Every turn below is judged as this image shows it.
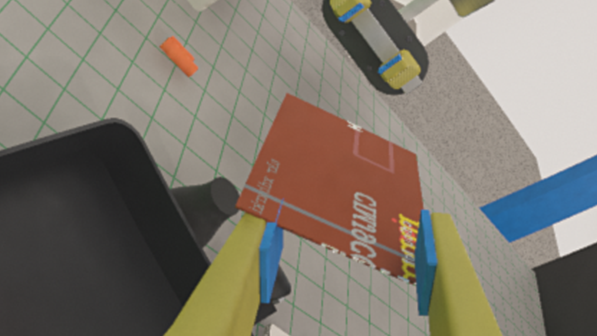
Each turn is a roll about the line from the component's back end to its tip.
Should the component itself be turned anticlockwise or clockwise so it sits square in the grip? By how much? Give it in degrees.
22° anticlockwise
